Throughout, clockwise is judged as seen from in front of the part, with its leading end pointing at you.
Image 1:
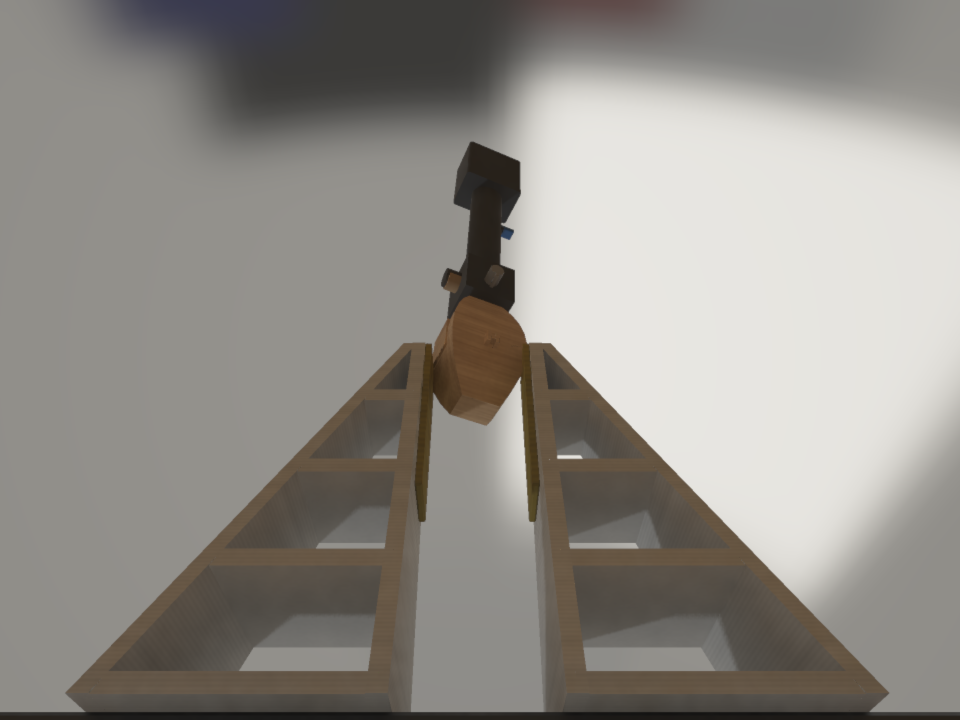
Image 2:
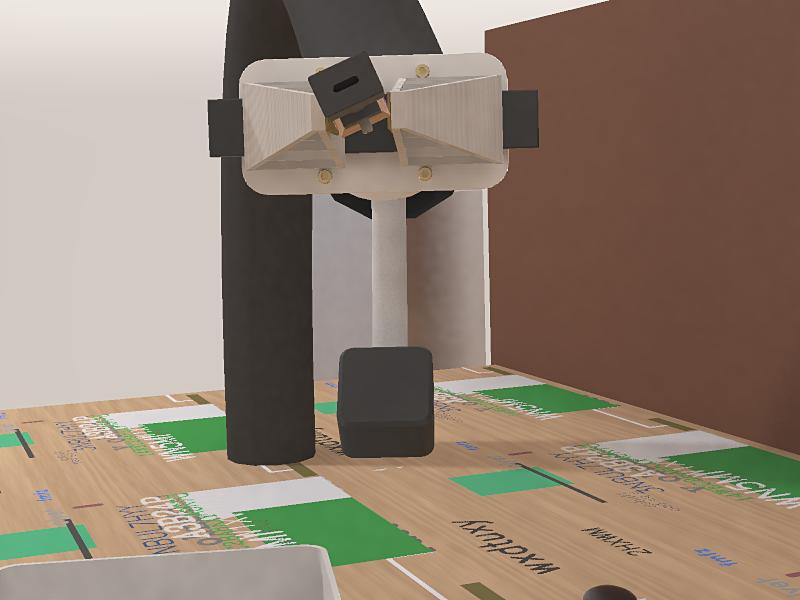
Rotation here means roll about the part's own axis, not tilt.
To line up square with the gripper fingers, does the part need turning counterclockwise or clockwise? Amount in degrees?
clockwise, 23 degrees
